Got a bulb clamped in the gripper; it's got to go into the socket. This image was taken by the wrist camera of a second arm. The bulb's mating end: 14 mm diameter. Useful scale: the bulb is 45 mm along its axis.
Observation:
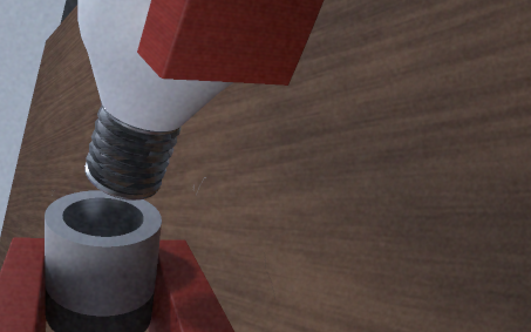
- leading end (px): (122, 177)
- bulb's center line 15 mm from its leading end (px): (144, 102)
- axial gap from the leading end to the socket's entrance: 9.7 mm

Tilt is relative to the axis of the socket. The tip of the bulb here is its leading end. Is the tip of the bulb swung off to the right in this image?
No.

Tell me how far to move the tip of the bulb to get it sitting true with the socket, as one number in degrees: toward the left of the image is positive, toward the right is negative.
-11°
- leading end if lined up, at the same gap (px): (105, 168)
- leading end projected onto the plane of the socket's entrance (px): (119, 226)

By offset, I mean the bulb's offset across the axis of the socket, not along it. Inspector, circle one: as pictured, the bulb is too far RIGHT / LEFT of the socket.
Right
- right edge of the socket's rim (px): (143, 218)
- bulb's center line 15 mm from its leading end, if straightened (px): (126, 93)
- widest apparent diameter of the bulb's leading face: 77 px
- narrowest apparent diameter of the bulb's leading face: 43 px

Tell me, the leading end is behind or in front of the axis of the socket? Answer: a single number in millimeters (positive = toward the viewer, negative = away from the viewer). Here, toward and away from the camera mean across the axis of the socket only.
3.4

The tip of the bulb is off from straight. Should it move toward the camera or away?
toward

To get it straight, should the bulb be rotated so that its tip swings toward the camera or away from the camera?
Toward the camera
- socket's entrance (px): (103, 216)
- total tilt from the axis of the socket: 15°
